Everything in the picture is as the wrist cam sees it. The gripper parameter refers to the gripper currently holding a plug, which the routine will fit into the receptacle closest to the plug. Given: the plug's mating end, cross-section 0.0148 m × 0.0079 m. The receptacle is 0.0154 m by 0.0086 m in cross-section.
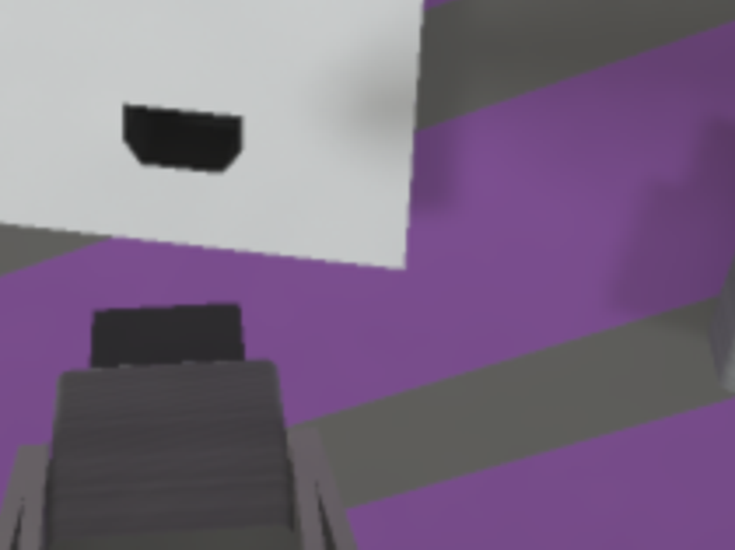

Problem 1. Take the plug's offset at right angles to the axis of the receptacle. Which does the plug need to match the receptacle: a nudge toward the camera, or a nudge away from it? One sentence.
It needs a nudge away from the camera.
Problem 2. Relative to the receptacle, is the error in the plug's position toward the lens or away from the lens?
Toward the lens
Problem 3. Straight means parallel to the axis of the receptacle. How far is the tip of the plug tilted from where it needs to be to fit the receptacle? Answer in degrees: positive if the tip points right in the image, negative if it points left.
-11°
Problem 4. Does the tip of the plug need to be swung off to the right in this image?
Yes.
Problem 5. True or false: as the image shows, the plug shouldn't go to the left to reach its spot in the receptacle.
False
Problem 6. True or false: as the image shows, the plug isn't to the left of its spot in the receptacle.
True
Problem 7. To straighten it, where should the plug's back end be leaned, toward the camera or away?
It should be leaned away from the camera.
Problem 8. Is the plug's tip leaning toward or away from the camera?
It's leaning away from the camera.
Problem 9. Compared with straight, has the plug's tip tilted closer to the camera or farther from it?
Farther from the camera.
